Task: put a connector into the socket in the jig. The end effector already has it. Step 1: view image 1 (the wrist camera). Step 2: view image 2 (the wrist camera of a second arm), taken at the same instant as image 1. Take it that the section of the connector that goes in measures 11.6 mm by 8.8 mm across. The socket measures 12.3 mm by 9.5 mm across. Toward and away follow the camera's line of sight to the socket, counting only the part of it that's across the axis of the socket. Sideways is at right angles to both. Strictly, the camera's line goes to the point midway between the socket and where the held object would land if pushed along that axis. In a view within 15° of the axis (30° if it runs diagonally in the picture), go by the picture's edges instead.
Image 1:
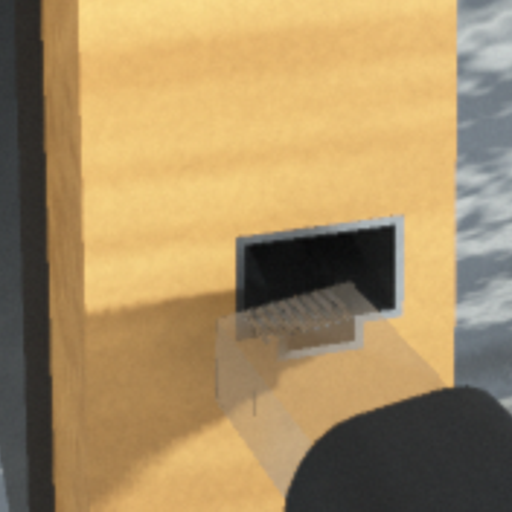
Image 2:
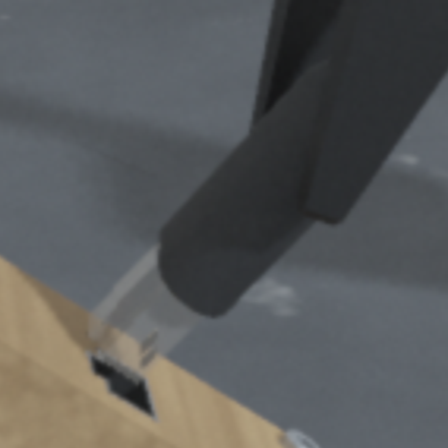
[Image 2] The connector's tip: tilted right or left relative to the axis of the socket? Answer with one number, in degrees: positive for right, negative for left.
-5
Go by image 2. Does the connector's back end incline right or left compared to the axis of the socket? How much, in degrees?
5 degrees right
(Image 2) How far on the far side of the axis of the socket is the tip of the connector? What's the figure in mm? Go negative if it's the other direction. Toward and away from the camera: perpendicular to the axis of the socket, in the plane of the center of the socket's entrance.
3
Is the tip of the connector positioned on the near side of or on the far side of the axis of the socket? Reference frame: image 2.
far side
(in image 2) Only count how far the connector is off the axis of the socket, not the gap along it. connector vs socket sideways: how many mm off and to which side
4 mm, left
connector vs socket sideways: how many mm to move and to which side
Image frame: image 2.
4 mm, right
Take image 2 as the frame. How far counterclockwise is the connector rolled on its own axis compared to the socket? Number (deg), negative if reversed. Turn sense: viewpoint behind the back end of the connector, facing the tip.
-1
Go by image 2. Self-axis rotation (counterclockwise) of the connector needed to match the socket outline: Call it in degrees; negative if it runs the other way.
1
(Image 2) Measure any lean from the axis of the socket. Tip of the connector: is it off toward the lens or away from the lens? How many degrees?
Away from the lens, 11°
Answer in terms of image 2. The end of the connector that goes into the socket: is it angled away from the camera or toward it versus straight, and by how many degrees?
Away from the camera, 11°
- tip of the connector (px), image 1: (282, 338)
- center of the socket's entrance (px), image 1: (320, 277)
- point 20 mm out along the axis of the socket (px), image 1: (425, 473)
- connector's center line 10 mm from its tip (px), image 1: (354, 426)
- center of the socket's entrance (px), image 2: (127, 385)
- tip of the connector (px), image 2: (118, 348)
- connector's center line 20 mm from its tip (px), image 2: (214, 247)
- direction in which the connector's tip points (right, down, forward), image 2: [-0.55, 0.57, 0.61]
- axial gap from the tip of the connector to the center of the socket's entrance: 3 mm
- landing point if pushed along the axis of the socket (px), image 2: (107, 362)
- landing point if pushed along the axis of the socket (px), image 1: (272, 316)
